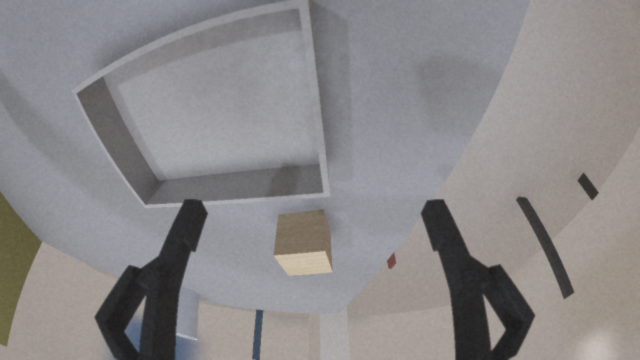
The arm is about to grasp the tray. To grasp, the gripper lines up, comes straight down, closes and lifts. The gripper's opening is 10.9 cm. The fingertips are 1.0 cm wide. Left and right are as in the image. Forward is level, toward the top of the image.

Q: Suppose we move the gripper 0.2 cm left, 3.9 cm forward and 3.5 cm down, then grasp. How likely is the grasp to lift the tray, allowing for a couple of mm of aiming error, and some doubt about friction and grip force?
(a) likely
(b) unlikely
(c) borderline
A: b

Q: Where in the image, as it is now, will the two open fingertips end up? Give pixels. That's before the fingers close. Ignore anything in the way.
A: (202, 104) and (416, 103)
